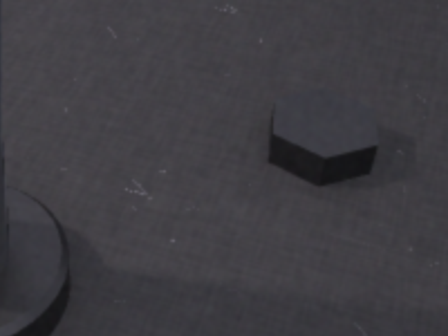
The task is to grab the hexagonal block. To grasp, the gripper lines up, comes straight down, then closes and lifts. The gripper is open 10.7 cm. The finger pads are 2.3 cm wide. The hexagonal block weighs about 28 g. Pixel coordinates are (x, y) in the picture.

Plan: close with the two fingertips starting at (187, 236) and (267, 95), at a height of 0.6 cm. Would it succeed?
No.
